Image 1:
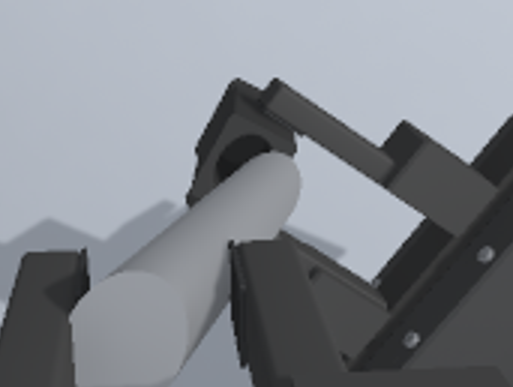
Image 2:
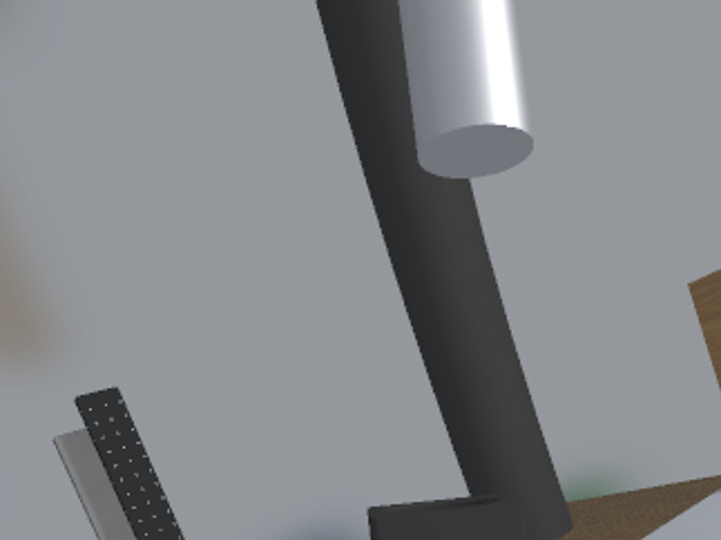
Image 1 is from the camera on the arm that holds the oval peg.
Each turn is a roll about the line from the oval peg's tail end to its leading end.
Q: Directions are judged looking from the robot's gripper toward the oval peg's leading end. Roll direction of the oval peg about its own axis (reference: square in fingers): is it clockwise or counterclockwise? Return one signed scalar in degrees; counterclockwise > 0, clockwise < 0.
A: -33.0
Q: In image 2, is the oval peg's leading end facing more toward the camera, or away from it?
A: Toward
